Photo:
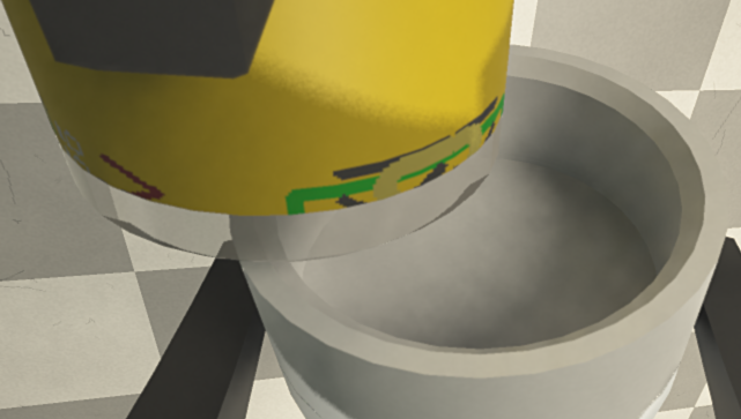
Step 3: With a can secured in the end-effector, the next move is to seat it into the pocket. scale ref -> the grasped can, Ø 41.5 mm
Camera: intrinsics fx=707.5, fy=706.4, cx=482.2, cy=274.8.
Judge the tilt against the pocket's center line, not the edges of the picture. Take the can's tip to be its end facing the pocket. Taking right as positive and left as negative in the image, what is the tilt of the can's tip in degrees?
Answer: -4.9°
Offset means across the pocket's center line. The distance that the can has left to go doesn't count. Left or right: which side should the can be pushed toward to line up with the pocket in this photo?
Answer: right
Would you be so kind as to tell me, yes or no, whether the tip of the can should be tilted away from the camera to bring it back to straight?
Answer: Yes
